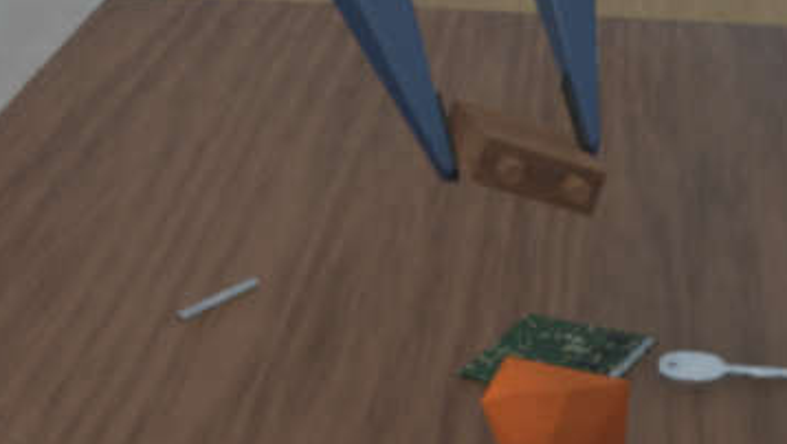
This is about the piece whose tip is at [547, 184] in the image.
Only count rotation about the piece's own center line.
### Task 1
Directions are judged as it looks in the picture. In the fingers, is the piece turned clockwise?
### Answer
Yes
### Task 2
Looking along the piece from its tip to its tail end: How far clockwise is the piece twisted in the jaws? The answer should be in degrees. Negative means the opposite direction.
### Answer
26
